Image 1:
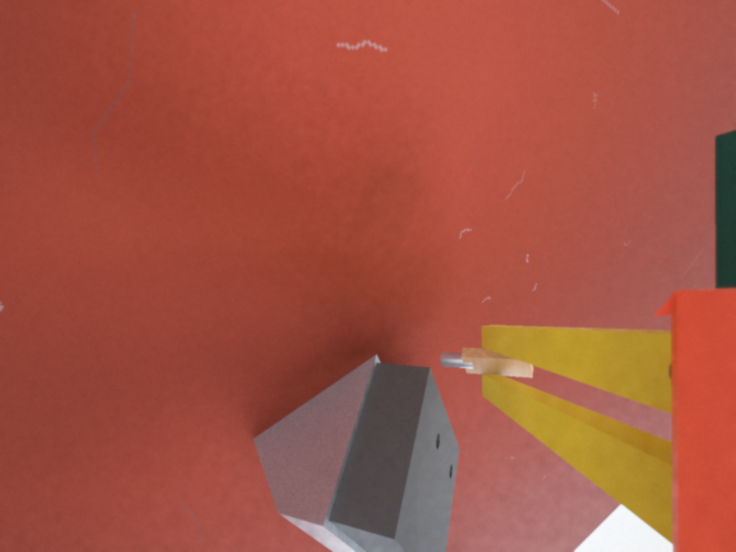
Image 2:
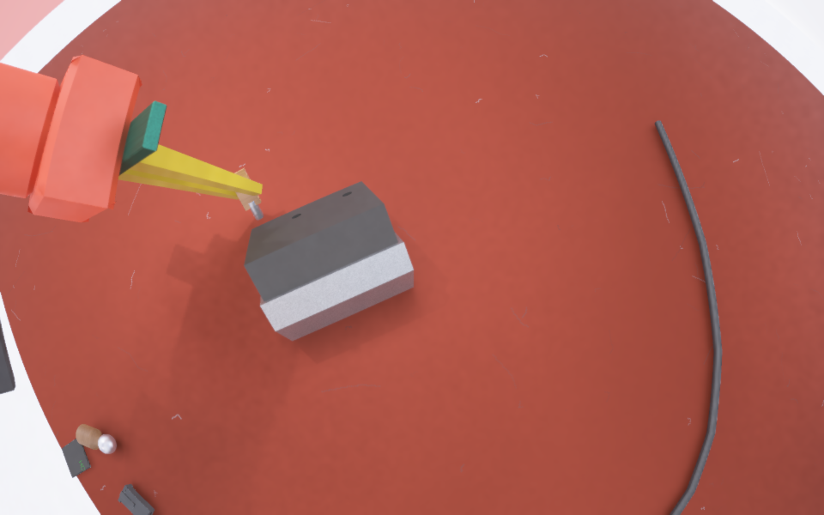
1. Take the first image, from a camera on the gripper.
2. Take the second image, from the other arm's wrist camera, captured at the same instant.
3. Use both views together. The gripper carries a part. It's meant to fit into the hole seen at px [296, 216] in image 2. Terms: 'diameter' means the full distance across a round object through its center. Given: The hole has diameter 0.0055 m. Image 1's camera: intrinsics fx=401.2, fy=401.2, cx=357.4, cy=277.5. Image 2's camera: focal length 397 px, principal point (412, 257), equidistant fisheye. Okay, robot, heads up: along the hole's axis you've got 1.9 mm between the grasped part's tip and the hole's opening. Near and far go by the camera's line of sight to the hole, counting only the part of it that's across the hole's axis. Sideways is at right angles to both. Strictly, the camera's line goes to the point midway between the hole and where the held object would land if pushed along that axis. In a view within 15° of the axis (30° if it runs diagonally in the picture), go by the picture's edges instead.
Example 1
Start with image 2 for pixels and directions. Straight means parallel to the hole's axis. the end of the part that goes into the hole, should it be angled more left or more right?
left
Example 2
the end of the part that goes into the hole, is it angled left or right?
right
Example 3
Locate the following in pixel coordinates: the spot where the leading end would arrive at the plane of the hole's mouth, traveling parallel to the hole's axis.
(261, 221)
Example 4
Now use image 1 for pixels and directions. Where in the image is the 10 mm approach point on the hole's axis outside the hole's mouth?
(465, 446)
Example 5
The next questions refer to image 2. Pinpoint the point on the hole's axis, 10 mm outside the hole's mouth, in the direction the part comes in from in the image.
(288, 199)
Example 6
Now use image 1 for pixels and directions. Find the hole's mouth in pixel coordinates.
(438, 441)
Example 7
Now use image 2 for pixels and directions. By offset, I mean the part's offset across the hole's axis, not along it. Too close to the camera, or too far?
Too far.
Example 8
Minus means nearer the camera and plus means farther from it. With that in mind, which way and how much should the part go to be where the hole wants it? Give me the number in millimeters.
-23.9 mm
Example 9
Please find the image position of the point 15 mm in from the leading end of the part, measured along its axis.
(248, 195)
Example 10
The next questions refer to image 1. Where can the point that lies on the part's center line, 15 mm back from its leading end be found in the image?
(484, 361)
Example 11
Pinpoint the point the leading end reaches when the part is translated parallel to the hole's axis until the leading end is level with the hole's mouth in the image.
(437, 358)
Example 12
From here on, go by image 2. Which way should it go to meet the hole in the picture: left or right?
Right
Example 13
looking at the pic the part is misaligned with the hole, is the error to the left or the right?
to the left
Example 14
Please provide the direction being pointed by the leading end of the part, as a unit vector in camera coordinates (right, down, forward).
[0.35, 0.81, 0.47]
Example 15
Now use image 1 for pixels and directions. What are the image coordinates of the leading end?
(442, 359)
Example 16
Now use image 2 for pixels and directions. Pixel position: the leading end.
(260, 218)
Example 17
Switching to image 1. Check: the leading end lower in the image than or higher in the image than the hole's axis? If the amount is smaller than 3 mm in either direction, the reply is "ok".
Higher
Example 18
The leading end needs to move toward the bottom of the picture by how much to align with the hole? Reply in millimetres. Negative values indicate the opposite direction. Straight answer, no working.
28.7
